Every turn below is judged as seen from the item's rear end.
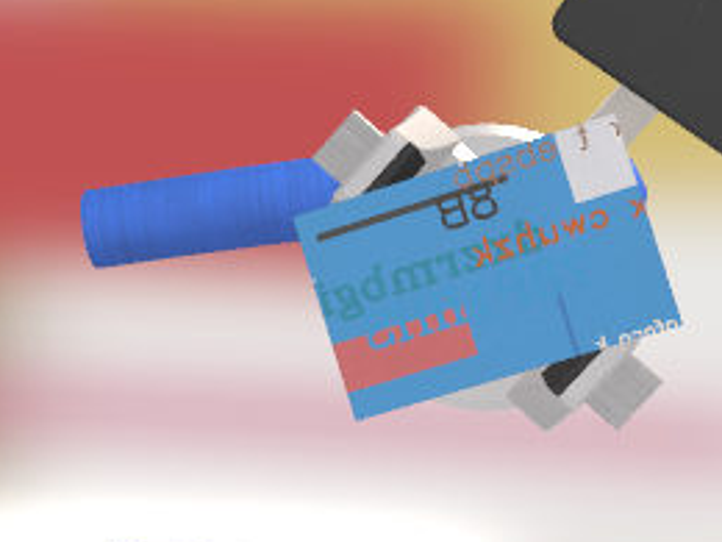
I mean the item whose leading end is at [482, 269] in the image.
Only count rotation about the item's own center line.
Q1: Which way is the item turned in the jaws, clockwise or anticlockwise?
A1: anticlockwise
